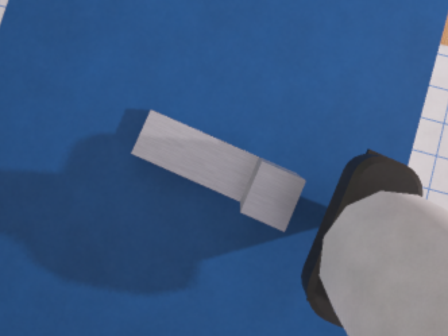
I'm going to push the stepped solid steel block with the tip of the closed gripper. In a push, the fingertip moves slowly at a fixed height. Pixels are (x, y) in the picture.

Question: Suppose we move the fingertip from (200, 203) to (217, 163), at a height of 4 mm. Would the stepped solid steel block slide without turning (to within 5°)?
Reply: No
